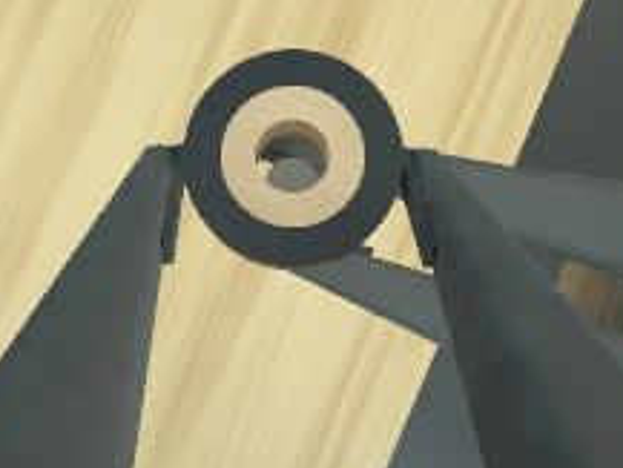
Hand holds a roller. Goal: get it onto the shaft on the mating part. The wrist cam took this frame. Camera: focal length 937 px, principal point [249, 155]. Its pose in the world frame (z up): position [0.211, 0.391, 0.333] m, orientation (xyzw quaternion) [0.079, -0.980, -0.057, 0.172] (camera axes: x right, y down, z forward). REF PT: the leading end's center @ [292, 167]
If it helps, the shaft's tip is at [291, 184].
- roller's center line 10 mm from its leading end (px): [292, 156]
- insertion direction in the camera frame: [0.00, 0.17, 0.98]
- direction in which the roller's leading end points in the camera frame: [0.04, 0.18, 0.98]

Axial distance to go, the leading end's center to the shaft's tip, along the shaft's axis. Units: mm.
Unclear when looking along the axis: roughly 0 to 9 mm. A side view would help.
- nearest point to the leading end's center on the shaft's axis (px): [292, 183]
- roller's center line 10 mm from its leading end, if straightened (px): [295, 156]
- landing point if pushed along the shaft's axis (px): [291, 168]

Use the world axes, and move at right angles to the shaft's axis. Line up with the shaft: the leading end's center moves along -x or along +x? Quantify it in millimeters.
0.2 mm -x

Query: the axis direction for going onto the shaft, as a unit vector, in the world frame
[-0.36, 0.25, -0.90]

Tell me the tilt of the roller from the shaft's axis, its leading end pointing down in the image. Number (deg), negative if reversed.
0

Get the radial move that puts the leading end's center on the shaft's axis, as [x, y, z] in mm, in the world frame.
[-0.2, 2.4, 0.7]

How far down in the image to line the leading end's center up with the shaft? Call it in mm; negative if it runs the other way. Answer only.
2.5

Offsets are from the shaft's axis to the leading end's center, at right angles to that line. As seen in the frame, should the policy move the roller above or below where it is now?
Below
